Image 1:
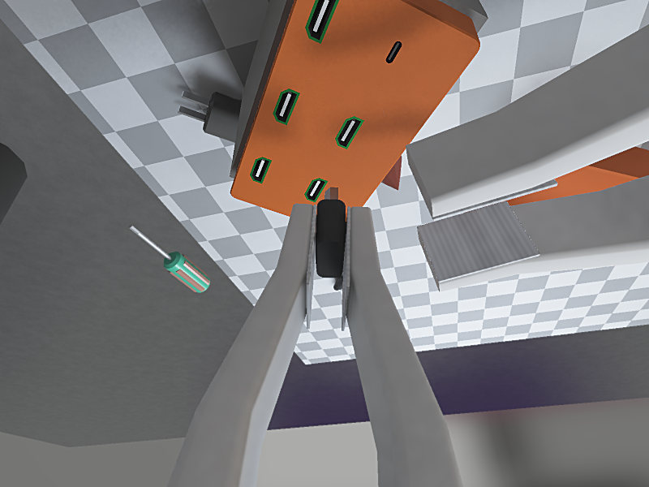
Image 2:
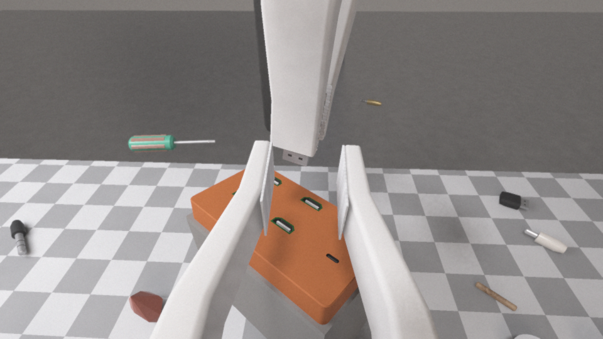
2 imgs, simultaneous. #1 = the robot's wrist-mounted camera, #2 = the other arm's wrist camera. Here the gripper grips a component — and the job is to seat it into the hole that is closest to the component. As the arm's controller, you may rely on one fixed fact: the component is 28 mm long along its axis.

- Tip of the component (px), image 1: (330, 202)
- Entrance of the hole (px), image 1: (347, 132)
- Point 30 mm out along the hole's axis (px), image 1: (344, 179)
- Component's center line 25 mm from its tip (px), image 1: (330, 254)
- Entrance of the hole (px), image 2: (283, 224)
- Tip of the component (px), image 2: (295, 160)
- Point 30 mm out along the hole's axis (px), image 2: (285, 187)
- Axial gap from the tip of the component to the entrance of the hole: 47 mm
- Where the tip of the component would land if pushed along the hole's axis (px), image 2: (291, 221)
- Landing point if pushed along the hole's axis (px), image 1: (337, 123)
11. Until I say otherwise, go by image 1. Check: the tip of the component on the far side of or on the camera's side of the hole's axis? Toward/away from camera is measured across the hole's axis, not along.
Camera's side
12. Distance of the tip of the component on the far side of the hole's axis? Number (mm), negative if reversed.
-4
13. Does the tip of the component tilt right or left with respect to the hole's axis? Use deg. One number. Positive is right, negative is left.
-3
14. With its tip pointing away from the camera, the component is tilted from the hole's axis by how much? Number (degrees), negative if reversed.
6
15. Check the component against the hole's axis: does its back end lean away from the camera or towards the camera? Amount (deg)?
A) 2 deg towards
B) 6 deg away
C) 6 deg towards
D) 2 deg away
C
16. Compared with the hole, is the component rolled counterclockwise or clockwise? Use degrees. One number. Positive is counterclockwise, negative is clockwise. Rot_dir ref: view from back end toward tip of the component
22
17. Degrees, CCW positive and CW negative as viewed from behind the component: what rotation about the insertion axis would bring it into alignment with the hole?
-22°
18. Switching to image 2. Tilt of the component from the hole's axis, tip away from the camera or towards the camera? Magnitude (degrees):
Away, 5 deg
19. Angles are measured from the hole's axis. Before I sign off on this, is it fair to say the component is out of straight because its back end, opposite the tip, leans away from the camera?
No
